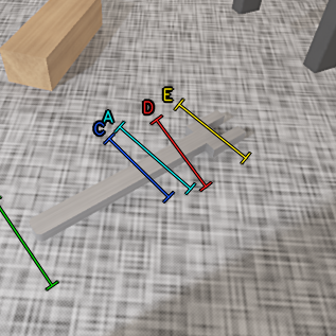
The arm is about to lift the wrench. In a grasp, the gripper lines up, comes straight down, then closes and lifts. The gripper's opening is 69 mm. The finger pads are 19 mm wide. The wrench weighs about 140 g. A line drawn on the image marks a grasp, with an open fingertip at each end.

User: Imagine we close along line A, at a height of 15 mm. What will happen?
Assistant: The fingers miss it, and close on air.
